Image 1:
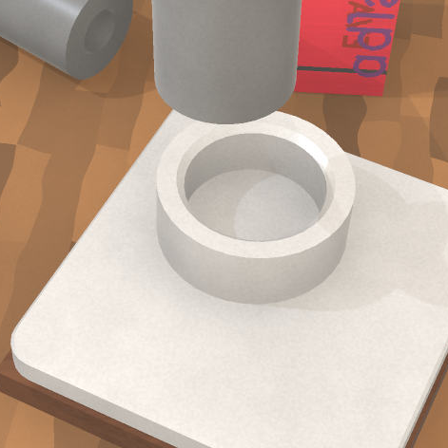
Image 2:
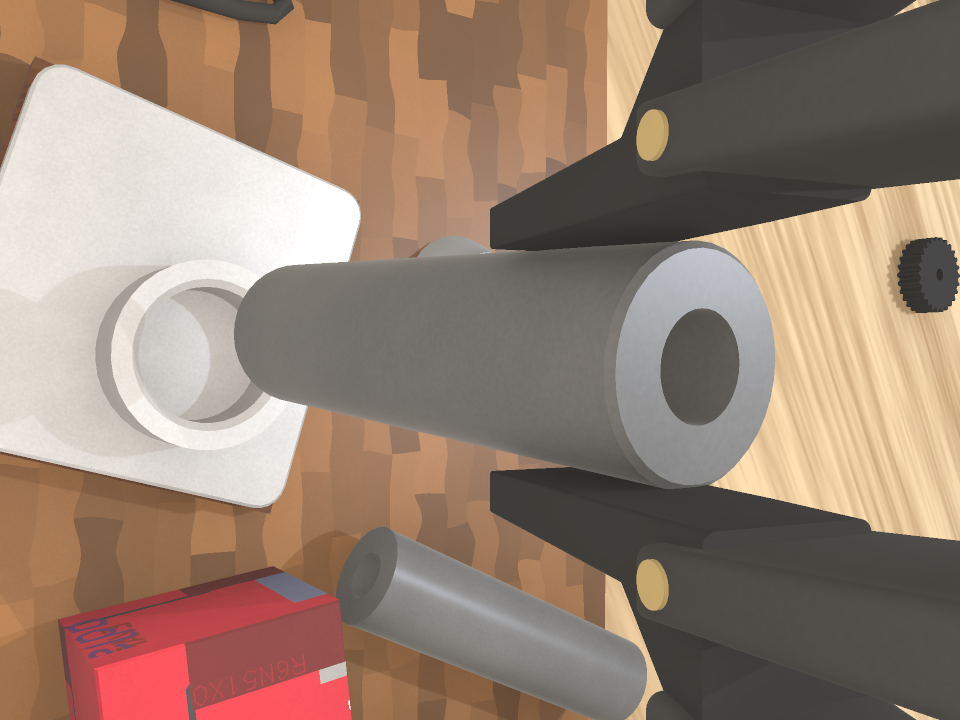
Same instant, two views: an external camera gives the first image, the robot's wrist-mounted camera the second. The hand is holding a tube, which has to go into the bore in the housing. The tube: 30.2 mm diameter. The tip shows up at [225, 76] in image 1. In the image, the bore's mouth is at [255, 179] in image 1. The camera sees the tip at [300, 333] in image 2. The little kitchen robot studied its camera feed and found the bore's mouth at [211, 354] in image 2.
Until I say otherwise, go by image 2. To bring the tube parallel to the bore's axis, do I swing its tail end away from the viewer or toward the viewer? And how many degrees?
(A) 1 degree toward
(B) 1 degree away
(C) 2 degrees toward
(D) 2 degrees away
C
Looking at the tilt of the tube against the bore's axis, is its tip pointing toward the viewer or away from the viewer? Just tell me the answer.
toward
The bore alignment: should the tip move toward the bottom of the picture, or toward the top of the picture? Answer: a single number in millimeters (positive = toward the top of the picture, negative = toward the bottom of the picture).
-4.1
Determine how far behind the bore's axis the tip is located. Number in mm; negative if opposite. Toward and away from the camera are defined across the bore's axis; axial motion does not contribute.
8.3
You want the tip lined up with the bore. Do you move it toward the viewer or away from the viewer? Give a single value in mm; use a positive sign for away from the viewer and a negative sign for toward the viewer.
-8.3
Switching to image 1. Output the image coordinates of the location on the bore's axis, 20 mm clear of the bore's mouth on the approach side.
[260, 121]
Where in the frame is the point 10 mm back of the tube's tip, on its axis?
[225, 39]
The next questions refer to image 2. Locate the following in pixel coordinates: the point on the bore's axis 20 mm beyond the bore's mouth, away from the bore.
[238, 354]
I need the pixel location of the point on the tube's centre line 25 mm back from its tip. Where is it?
[354, 338]
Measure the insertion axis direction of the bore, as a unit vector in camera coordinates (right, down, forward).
[-0.56, 0.00, 0.83]
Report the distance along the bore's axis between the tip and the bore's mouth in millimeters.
36.8 mm
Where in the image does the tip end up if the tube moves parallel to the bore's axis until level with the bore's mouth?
[243, 337]
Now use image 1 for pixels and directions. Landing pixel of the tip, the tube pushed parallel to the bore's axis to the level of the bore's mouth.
[219, 189]
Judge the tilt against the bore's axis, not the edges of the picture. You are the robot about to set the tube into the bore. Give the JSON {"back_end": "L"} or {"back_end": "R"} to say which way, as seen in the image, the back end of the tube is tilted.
{"back_end": "L"}
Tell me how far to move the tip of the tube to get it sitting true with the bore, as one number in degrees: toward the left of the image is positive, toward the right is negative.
2°
